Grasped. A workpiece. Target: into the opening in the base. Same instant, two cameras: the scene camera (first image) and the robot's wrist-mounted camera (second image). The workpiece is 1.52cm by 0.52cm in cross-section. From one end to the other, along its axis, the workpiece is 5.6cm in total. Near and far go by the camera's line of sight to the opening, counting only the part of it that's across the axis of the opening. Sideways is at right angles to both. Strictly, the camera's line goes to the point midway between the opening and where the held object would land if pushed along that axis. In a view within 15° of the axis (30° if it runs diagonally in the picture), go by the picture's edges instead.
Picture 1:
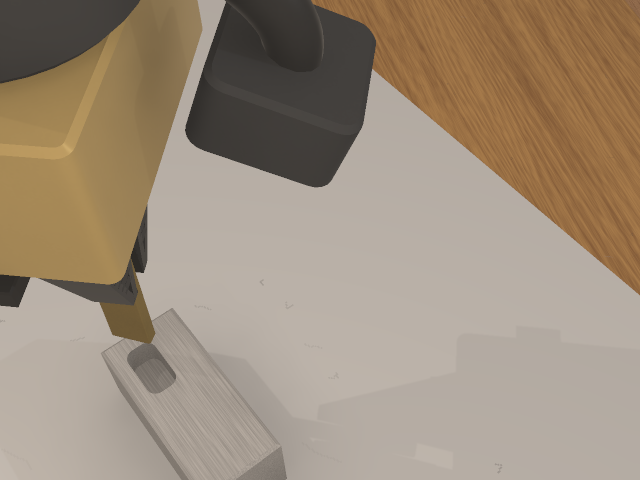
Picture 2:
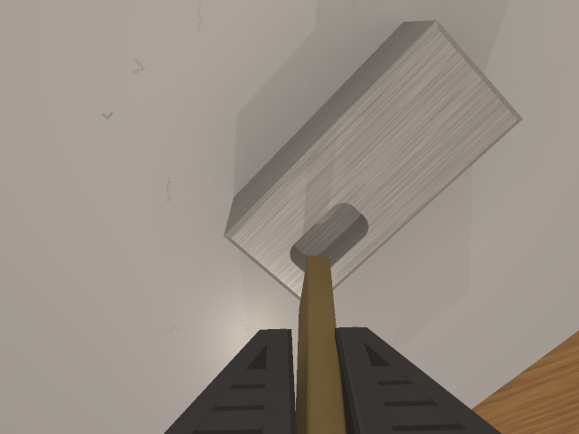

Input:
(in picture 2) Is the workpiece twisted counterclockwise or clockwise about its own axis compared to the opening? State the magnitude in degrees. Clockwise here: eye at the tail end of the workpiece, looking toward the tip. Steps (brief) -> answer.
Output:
Across its tip, its midline runs from (306, 283) to (321, 285)
Matched to the opening, that would run from (308, 279) to (319, 289)
So it's rolled about 37° counterclockwise
=> 37 degrees counterclockwise

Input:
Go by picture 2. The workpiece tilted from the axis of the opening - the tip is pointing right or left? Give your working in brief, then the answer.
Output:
Tip at (314, 284)
30 mm back along its center line: (315, 363)
If it were straight, that would be at (325, 362)
The difference has a component of 9.4 px left
At about 5.61 px/mm, that's 9.4 / 5.61 = 1.7 mm
Its tail end leans asin(1.7 / 30) = 3° that way, so its tip points right
=> Right

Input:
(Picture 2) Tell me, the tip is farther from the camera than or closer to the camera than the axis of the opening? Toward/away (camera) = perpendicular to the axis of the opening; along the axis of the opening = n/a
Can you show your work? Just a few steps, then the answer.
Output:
Picture 2: tip at (314, 284), opening at (328, 240)
Picture 1: tip at (134, 334), opening at (151, 367)
Let g be the gap along the axis, d the offset away from picture 2's camera, and s the offset to the right in picture 2
s ≈ -5.6 mm
In picture 2 it looks 9.1 mm out along the axis: 0.4 g + 0.92 d + 0.05 s = 9.1
In picture 1 it looks -1.0 mm across the axis (right is positive): -0.92 d - 0.4 s = -1.0
Solving: g = 15.3 mm, d = 3.5 mm
=> Farther

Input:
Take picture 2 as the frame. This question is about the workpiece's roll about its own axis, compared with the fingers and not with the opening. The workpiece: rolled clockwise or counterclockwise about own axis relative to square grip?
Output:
Clockwise
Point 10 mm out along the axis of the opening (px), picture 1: (145, 355)
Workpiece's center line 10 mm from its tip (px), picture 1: (128, 319)
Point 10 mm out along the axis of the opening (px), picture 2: (332, 256)
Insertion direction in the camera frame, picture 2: [-0.01, -0.35, 0.94]
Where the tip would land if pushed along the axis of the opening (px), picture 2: (310, 257)
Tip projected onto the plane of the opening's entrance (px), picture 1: (142, 355)
